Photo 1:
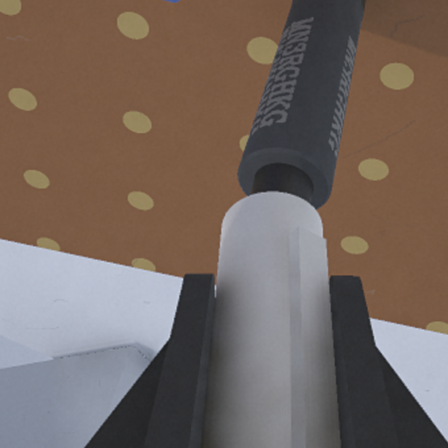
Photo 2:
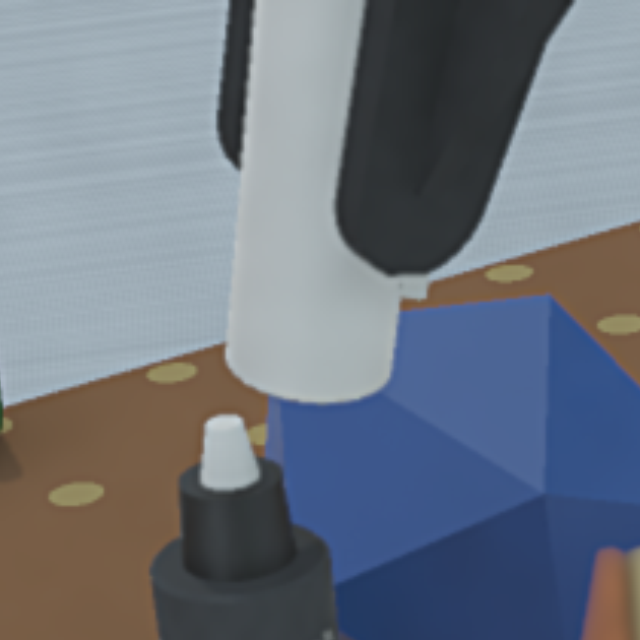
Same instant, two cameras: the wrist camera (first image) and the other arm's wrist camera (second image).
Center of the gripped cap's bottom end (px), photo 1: (272, 227)
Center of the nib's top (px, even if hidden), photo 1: (268, 245)
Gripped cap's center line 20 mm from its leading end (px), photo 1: (270, 332)
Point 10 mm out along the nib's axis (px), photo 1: (256, 294)
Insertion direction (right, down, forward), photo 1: [0.16, -0.59, 0.79]
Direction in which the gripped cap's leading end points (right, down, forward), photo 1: [-0.03, -0.53, 0.85]
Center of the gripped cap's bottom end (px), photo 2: (308, 364)
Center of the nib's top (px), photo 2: (224, 422)
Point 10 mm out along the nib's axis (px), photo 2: (212, 326)
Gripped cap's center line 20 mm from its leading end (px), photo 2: (328, 174)
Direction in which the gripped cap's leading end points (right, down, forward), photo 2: [-0.10, 0.79, 0.61]
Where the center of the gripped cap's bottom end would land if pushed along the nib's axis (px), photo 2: (311, 398)
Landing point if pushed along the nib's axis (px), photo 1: (276, 211)
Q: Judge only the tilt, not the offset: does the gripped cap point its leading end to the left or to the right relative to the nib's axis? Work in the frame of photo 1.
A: Left
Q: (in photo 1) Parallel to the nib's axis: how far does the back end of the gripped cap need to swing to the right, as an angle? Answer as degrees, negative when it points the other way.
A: -10
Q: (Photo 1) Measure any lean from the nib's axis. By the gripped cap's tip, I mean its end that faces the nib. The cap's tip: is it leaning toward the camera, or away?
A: away
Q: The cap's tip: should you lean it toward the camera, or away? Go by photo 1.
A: toward
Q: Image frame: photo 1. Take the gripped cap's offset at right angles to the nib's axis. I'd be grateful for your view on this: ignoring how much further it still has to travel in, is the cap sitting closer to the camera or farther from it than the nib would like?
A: closer
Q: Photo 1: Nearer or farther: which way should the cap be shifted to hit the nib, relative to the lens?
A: Farther
